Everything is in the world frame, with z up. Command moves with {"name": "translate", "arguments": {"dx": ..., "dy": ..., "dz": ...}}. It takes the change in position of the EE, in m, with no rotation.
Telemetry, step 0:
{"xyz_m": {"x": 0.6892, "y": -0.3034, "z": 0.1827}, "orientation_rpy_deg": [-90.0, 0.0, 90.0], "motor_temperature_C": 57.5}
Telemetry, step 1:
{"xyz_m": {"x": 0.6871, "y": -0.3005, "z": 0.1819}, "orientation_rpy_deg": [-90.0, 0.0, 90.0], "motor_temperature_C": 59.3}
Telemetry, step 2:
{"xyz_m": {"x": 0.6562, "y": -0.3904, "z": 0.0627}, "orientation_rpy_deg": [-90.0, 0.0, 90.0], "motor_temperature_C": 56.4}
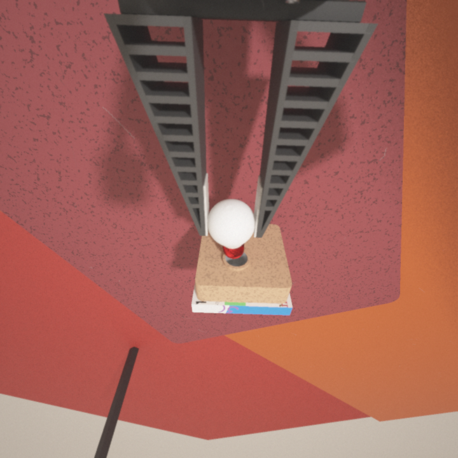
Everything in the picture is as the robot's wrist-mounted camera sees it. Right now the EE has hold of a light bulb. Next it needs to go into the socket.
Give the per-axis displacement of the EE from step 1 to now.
{"x": -0.0309, "y": -0.0899, "z": -0.1192}
